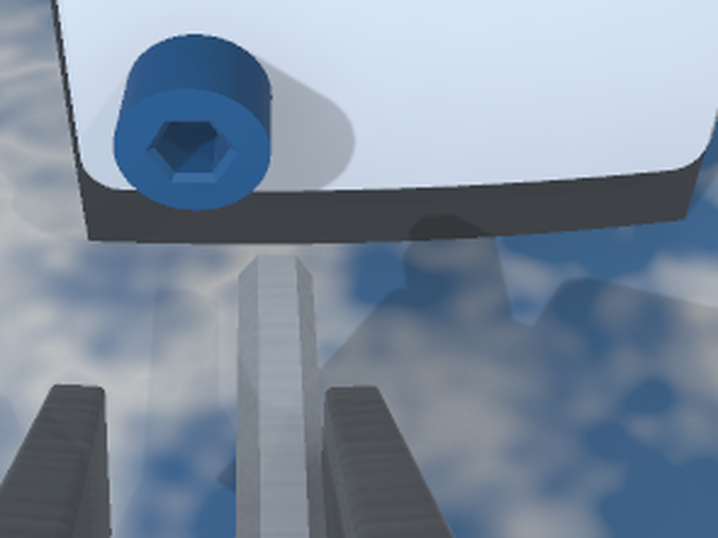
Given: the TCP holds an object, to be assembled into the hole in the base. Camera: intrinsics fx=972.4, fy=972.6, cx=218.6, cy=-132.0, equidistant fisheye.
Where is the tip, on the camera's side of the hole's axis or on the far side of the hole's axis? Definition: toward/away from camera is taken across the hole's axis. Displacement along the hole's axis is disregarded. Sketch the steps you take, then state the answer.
Tip at (275, 272), hole at (191, 152)
Gap along the axis ≈ 6.8 mm
Pushed straight in, it lands at (275, 228)
Its miss has a component of 70.4 px away from the camera
Scale that way ≈ 6.92 px/mm
Offset = 70.4 / 6.92 = 10.2 mm
=> far side
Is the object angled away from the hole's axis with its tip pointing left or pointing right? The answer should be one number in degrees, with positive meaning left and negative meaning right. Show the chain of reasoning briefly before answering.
Tip at (275, 272)
30 mm back along its center line: (281, 527)
If it were straight, that would be at (269, 522)
The difference has a component of 12.9 px right
At about 12.17 px/mm, that's 12.9 / 12.17 = 1.1 mm
Its tail end leans asin(1.1 / 30) = 2° that way, so its tip points left
=> 2
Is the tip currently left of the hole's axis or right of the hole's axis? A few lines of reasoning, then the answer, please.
Tip at (275, 272), hole at (191, 152)
Gap along the axis ≈ 6.8 mm
Pushed straight in, it lands at (275, 228)
Its miss has a component of 89.2 px right
Scale that way ≈ 9.46 px/mm
Offset = 89.2 / 9.46 = 9.4 mm
=> right
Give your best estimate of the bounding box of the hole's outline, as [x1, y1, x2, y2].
[155, 126, 227, 177]
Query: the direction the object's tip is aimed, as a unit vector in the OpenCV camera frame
[0.02, -0.41, 0.91]
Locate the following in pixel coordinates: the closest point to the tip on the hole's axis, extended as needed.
(185, 195)
